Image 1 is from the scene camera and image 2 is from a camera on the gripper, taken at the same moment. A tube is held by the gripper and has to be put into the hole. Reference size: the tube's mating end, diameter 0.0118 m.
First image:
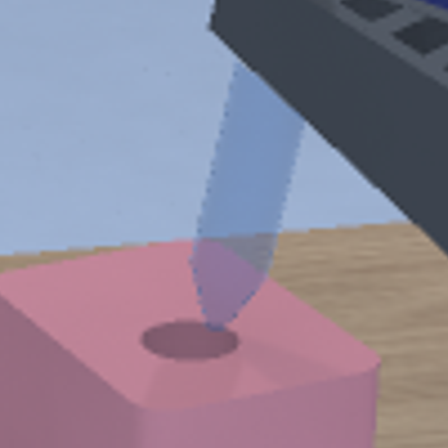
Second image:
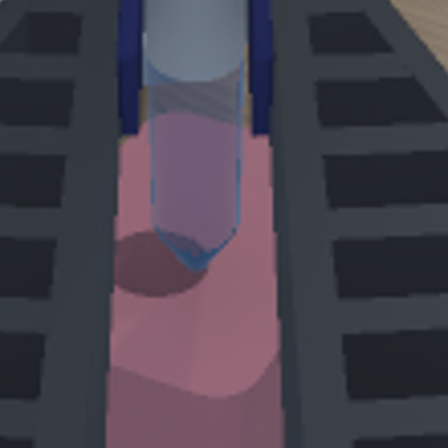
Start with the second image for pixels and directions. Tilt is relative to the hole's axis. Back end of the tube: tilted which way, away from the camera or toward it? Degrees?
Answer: Toward the camera, 11.5°
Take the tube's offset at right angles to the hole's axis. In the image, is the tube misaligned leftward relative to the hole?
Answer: No
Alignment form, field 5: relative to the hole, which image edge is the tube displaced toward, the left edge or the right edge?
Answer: Right edge
